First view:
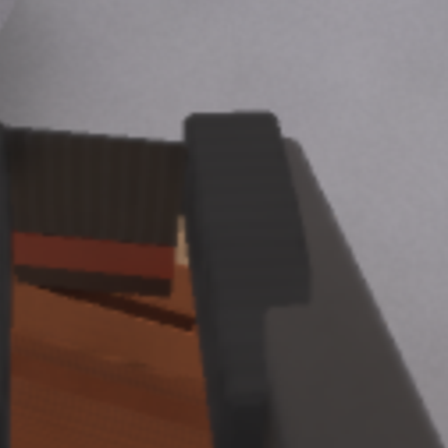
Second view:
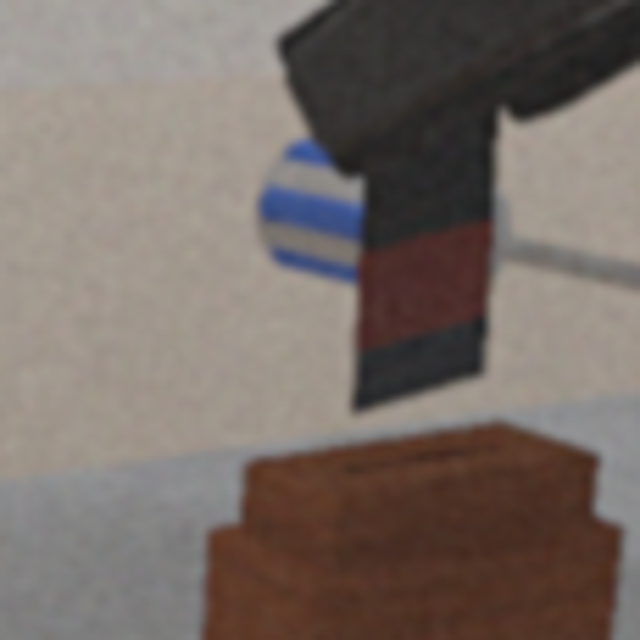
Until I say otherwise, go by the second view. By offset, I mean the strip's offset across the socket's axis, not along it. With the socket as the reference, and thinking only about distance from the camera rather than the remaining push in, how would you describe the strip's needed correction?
Further from the camera
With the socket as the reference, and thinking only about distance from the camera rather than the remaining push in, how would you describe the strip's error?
Closer to the camera than the target
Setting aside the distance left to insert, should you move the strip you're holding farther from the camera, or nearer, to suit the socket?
Farther
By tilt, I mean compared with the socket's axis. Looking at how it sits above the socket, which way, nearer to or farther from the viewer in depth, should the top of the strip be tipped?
Away from the viewer
